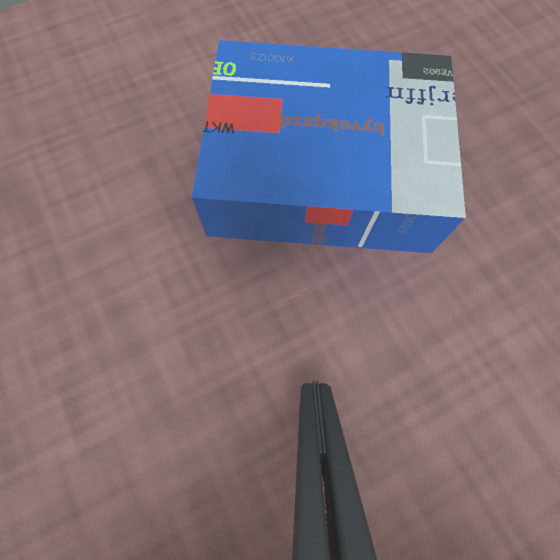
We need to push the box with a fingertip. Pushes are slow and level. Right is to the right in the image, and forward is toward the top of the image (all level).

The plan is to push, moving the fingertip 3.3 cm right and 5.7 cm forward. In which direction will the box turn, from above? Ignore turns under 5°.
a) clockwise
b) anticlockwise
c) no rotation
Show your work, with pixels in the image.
The push goes from [314, 392] to [416, 199].
In the image, it goes mostly up.
The center of mass is at [326, 147]. Projected to the push's height, it's at [324, 158].
The push's line passes right of the center of mass.
Pushing up, right of the center of mass, turns it counterclockwise.
Answer: b

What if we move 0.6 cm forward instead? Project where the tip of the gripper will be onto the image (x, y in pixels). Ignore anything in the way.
[313, 370]
